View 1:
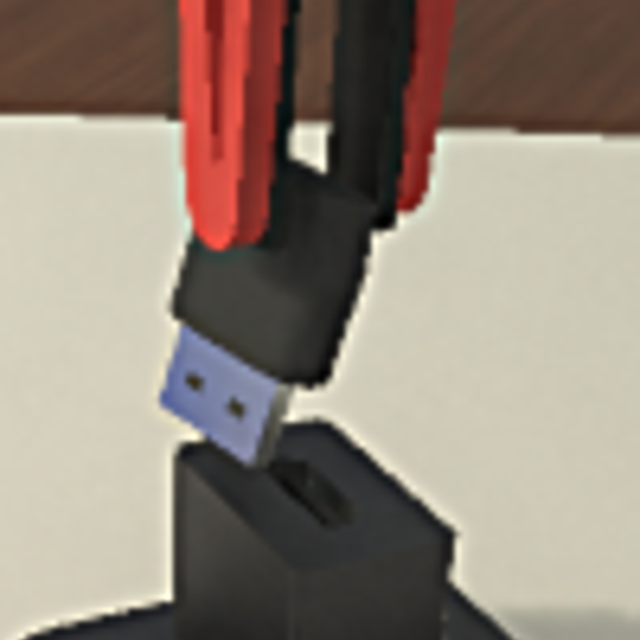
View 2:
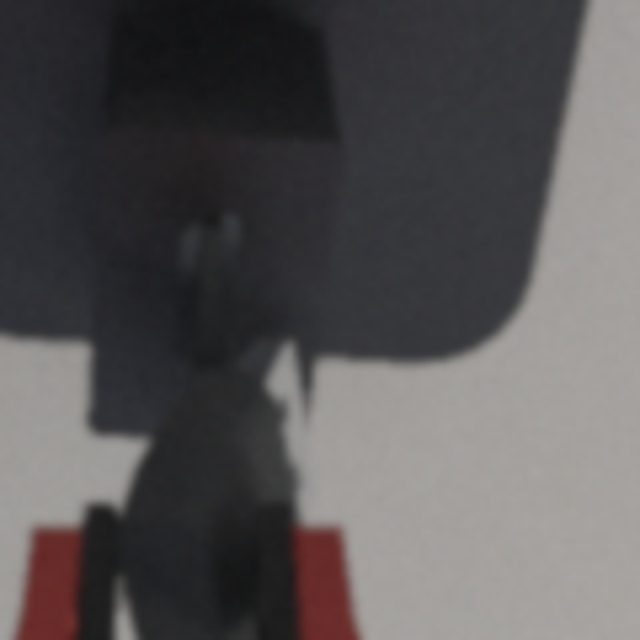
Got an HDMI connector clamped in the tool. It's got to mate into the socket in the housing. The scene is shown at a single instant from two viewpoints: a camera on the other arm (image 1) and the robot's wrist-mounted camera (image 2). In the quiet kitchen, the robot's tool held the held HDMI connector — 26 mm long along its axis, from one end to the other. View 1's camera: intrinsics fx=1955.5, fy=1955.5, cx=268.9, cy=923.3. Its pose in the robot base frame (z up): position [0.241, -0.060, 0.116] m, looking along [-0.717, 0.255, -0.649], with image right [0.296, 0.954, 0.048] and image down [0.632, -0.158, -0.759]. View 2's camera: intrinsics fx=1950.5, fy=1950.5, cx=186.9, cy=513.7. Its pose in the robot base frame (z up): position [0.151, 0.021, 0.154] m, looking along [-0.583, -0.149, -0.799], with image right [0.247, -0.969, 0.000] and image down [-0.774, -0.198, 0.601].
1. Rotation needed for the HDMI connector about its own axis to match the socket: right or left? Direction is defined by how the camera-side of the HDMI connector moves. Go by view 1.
Left
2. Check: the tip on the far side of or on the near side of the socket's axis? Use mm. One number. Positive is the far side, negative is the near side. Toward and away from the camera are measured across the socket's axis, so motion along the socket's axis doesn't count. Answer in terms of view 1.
5
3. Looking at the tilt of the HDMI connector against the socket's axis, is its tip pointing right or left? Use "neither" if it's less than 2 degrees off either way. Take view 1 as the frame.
Left
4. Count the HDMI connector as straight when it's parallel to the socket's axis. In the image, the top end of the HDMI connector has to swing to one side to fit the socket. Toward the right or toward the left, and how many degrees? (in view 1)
Toward the left, 15°
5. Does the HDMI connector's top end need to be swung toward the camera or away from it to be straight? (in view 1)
The top end needs to be swung toward the camera.
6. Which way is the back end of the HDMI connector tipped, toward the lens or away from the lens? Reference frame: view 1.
Away from the lens
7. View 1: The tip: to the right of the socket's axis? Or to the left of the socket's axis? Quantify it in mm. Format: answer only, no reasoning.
Left, 9 mm
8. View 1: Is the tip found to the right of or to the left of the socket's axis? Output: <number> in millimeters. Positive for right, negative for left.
-9
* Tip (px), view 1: (218, 436)
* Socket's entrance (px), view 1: (311, 489)
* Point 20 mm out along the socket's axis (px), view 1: (325, 293)
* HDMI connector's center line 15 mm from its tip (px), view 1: (265, 289)
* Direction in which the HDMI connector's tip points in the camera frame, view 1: [-0.31, 0.81, 0.50]
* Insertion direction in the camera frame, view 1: [-0.05, 0.76, 0.65]
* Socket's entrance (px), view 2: (208, 297)
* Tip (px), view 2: (278, 414)
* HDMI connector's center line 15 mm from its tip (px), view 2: (223, 522)
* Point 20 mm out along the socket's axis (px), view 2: (211, 445)
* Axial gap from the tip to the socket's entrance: 3 mm
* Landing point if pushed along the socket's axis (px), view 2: (277, 394)
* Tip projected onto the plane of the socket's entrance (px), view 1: (217, 463)
